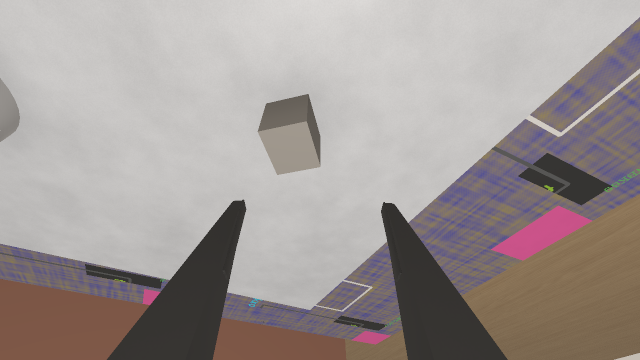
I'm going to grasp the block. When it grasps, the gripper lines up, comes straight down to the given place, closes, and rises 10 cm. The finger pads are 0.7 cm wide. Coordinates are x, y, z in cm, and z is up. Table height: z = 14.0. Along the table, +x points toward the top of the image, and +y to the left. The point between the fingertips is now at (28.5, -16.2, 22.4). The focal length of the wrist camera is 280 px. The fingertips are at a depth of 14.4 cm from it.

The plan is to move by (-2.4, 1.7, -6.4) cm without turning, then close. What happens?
A finger catches its edge, and pushes it aside.

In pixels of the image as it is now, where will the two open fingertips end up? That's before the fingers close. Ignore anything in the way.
(244, 162) and (339, 164)

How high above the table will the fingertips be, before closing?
2.0 cm

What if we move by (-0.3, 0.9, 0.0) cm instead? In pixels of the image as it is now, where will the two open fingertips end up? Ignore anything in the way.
(230, 208) and (364, 210)

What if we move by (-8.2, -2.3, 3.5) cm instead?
(295, 337) and (409, 338)
